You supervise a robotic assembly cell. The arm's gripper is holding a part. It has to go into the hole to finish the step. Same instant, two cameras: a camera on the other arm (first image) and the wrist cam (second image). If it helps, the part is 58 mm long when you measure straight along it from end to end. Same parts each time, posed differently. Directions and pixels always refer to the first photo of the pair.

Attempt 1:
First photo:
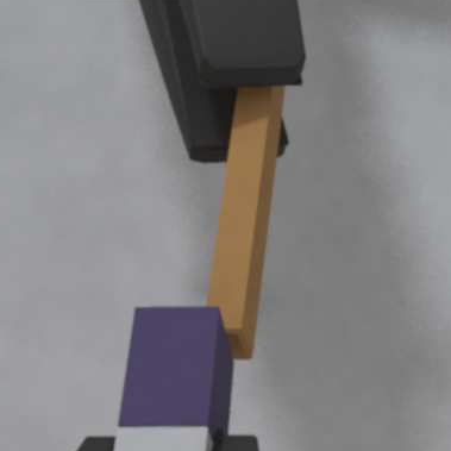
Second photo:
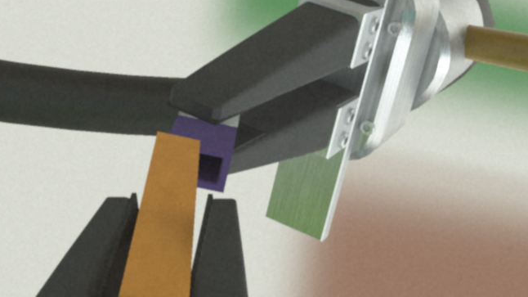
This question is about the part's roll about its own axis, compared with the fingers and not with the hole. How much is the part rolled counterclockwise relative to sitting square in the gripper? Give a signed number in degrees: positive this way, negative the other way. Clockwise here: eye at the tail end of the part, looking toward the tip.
-15
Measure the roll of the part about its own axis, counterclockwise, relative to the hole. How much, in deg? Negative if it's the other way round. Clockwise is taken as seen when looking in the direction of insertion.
-2
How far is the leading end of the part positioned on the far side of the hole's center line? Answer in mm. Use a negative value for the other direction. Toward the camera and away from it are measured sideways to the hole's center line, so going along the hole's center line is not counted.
3.7
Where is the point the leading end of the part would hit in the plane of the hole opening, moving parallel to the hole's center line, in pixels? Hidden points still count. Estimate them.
[227, 354]
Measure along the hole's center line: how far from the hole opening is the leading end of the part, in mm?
1.1 mm

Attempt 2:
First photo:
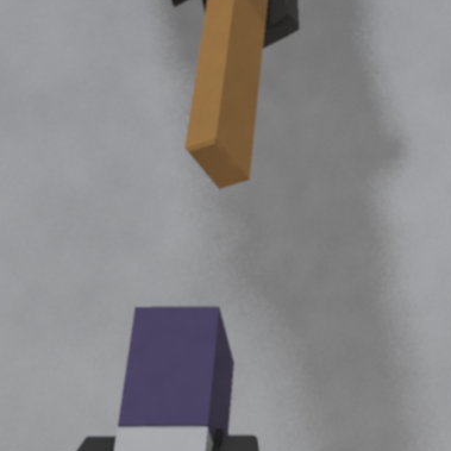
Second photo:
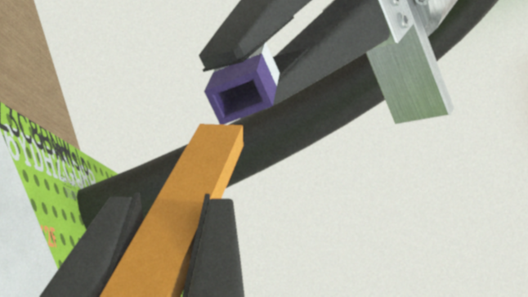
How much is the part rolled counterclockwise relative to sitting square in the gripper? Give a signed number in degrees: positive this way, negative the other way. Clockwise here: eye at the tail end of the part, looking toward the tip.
0
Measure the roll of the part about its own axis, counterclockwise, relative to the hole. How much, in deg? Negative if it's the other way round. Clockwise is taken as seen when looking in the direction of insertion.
-23
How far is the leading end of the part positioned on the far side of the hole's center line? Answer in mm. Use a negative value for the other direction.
-0.4
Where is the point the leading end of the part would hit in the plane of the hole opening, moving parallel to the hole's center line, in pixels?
[199, 335]
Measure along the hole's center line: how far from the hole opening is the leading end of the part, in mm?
23.6 mm

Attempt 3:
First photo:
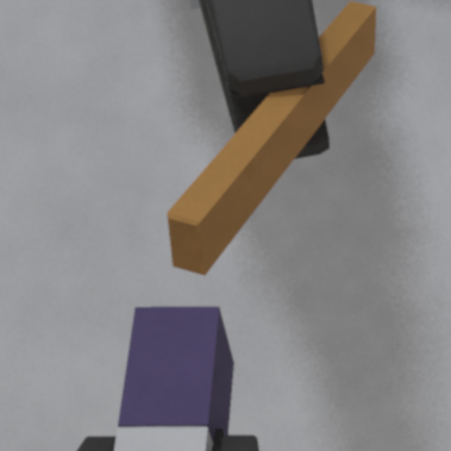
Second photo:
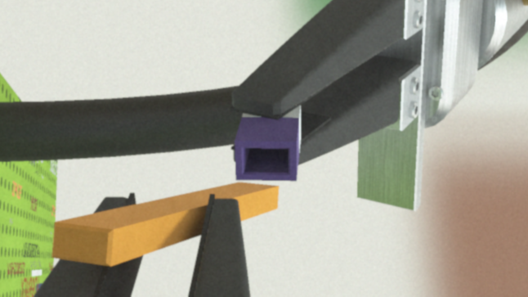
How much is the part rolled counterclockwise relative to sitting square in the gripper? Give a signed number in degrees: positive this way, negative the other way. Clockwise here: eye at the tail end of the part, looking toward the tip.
-3
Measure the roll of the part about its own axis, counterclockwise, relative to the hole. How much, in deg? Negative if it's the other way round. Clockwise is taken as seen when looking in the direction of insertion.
0
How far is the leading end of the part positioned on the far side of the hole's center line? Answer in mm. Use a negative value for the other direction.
0.7
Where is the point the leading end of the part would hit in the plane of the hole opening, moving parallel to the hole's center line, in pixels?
[173, 337]
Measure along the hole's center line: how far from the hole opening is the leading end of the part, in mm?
12.2 mm

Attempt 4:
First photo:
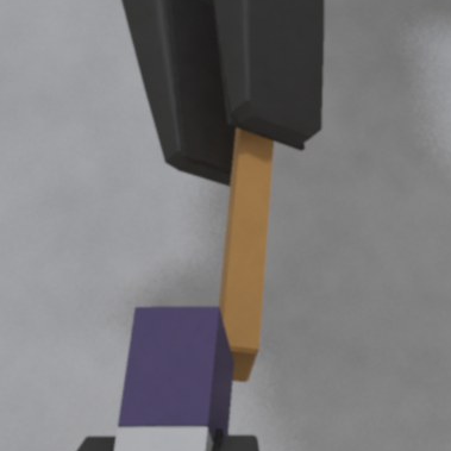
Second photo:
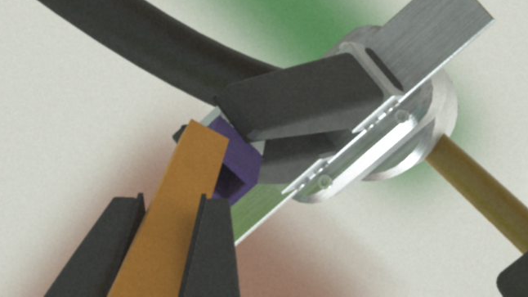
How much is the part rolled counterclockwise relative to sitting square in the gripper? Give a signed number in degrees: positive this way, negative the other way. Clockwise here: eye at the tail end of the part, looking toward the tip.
-31
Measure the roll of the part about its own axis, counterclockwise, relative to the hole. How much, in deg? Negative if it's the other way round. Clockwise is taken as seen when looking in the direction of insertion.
15
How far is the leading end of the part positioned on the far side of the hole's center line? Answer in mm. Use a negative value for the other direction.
6.7
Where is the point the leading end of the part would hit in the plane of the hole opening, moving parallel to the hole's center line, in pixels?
[234, 367]
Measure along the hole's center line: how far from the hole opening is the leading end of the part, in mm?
0.2 mm

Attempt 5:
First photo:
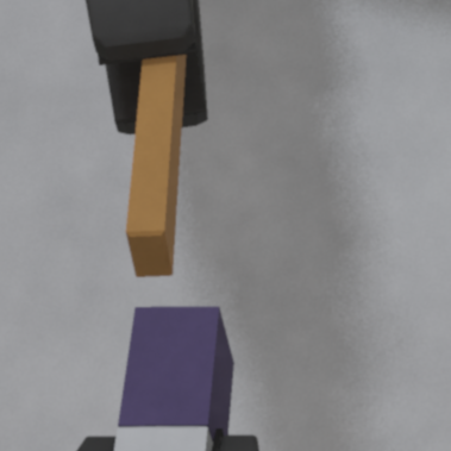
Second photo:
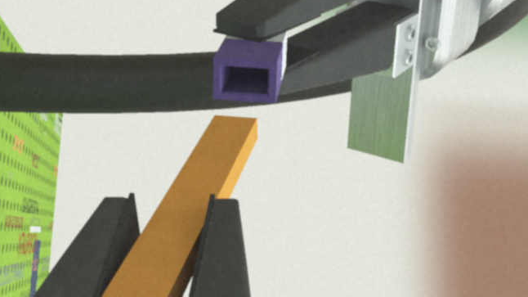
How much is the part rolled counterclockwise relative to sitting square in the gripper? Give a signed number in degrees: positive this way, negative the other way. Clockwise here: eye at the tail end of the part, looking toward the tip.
0
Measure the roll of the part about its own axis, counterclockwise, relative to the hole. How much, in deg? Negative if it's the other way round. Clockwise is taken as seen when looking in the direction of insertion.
3
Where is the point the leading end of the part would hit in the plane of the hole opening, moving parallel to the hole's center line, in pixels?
[138, 336]
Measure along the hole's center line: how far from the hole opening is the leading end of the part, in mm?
10.5 mm

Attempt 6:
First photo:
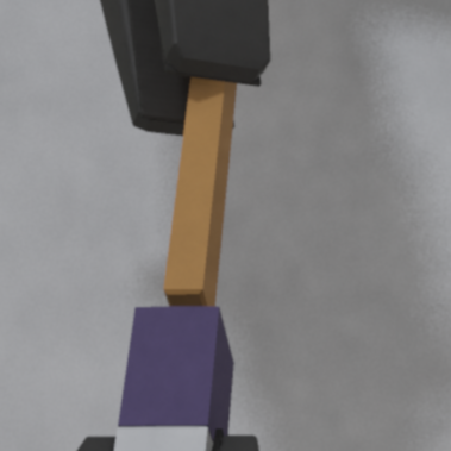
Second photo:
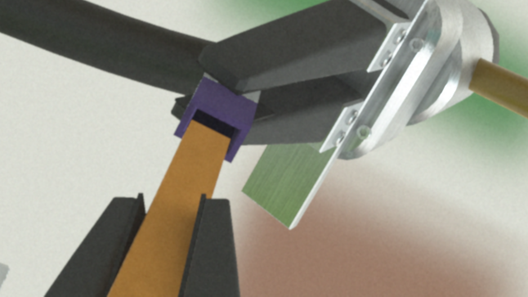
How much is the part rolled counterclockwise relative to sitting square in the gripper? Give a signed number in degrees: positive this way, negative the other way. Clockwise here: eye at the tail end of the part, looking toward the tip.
-28
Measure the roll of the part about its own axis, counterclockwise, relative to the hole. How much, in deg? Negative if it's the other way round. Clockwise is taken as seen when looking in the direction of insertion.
0
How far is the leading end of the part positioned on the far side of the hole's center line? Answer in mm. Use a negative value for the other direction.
0.5
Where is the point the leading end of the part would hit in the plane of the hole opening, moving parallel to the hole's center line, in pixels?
[185, 338]
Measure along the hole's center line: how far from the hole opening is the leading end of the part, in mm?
3.5 mm
